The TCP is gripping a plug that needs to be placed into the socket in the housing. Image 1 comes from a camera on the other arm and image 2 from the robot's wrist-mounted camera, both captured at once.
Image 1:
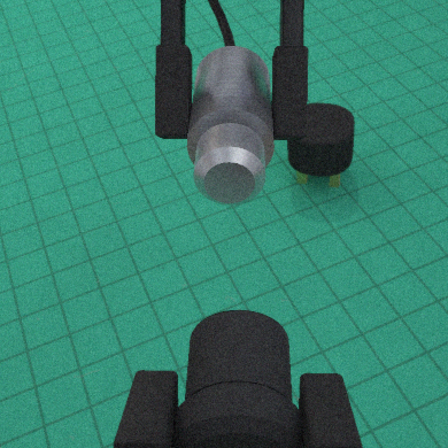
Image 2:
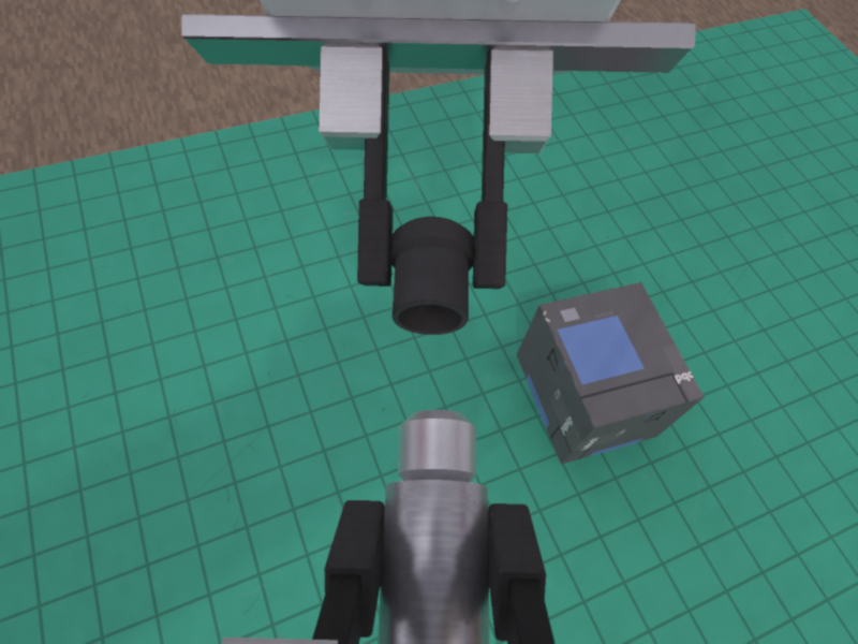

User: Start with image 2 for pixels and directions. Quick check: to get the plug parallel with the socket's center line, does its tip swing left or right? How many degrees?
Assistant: 0°
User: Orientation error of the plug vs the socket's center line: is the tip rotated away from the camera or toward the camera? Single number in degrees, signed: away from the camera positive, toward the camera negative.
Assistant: -3
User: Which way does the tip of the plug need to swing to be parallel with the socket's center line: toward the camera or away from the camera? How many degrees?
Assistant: away, 3°
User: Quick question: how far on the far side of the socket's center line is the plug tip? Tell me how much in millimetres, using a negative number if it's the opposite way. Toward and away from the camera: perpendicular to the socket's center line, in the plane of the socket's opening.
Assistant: -15.1
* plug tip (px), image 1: [229, 183]
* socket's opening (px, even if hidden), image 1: [239, 341]
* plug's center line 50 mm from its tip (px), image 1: [232, 74]
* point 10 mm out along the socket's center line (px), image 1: [239, 301]
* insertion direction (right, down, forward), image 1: [-0.02, 0.63, -0.77]
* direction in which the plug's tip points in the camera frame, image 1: [-0.01, 0.59, -0.80]
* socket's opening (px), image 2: [430, 319]
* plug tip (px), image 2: [438, 416]
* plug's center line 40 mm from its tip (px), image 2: [433, 637]
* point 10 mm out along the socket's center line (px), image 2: [428, 357]
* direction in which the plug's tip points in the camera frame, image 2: [0.02, -0.92, 0.38]
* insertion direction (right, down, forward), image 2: [0.03, -0.90, 0.43]
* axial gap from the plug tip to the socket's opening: 29.2 mm
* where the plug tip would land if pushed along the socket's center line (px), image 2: [441, 289]
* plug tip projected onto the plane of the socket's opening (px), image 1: [225, 287]
